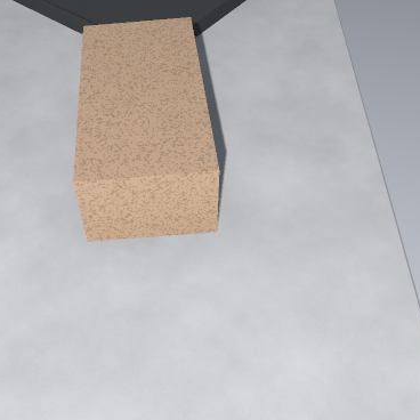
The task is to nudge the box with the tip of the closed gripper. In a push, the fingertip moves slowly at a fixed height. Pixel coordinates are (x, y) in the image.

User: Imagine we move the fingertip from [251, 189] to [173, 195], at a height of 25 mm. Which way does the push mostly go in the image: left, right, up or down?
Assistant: left

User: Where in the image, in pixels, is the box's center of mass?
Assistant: [143, 119]

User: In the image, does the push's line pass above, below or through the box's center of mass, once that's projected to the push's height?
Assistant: Below it

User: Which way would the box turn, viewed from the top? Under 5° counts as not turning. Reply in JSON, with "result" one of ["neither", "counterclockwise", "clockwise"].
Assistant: {"result": "clockwise"}
